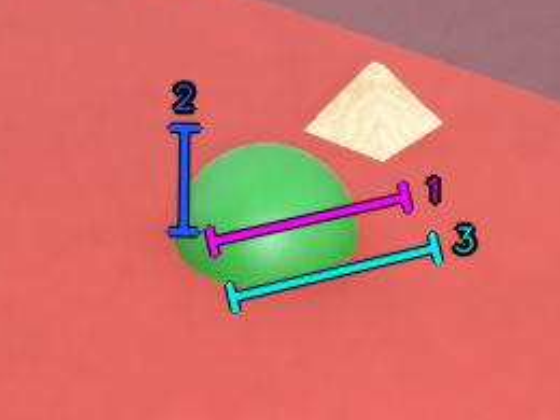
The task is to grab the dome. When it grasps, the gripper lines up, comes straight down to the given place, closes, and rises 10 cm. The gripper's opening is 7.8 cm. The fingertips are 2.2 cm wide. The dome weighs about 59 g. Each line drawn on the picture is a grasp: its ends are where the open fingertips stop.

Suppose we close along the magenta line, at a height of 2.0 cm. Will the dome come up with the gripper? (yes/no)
no
